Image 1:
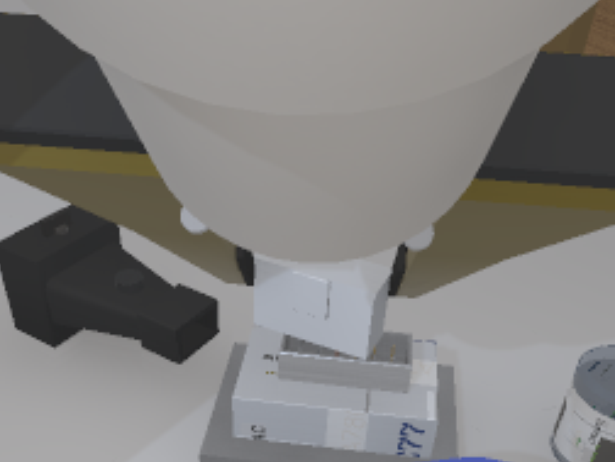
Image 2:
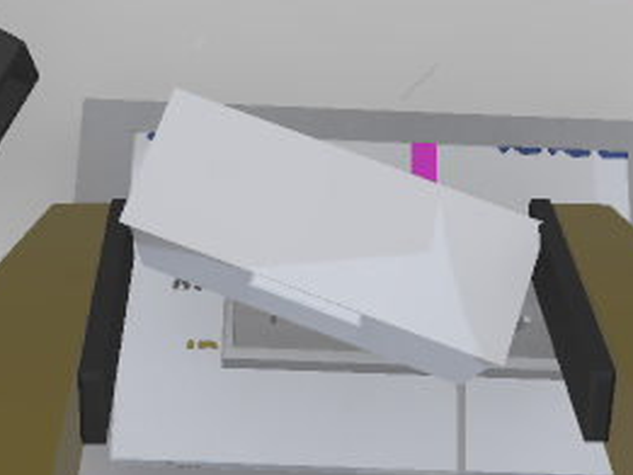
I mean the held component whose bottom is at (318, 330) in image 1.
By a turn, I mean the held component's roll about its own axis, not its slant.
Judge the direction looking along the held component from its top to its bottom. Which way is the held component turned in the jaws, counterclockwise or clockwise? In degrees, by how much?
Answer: clockwise, 21 deg

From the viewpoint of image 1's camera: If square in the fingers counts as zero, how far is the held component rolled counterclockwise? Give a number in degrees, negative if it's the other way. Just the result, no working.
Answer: -21

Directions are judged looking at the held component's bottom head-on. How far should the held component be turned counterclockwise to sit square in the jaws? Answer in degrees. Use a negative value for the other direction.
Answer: -21

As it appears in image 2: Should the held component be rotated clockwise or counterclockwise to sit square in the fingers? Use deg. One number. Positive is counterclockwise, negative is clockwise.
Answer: 21
